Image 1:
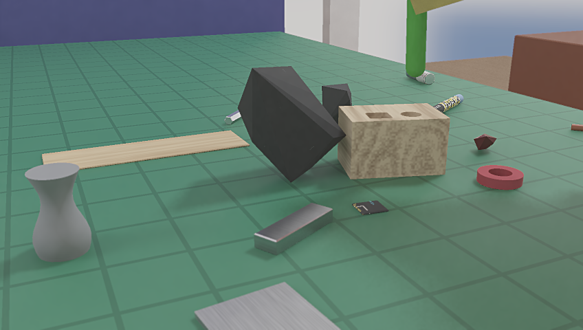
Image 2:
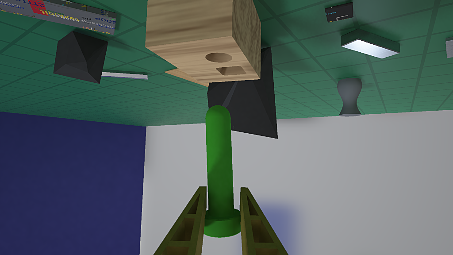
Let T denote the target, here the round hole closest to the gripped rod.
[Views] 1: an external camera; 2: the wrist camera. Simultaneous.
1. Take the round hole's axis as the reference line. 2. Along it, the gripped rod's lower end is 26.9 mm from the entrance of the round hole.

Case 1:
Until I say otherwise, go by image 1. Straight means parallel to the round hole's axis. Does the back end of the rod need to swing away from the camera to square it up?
Yes
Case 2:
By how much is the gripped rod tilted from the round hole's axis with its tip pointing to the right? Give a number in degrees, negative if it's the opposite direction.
2
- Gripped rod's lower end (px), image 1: [415, 76]
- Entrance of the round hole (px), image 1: [411, 114]
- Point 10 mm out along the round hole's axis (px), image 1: [411, 100]
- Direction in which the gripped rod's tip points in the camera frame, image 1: [0.06, 0.92, 0.38]
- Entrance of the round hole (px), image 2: [218, 57]
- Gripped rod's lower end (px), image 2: [217, 105]
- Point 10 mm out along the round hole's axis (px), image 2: [218, 75]
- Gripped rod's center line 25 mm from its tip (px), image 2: [219, 152]
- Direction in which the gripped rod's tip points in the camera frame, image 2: [-0.04, -1.00, 0.05]
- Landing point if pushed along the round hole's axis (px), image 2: [218, 57]
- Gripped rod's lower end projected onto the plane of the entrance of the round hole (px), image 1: [412, 114]
